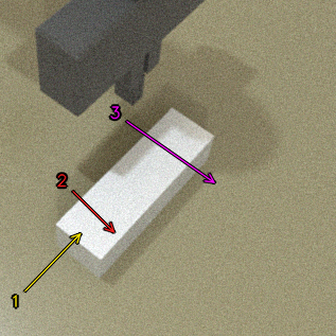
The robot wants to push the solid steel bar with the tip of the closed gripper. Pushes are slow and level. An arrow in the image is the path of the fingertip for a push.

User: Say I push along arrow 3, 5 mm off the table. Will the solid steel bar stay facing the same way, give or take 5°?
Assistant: No.
